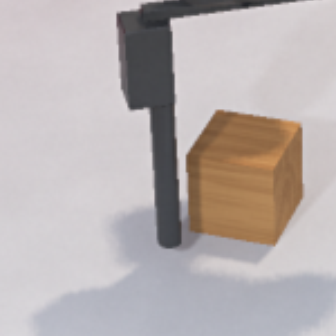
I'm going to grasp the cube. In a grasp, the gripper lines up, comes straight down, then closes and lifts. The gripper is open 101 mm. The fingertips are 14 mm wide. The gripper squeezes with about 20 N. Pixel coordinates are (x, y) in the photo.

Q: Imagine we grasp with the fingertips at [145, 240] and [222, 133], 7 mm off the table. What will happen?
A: The fingers miss it, and close on air.
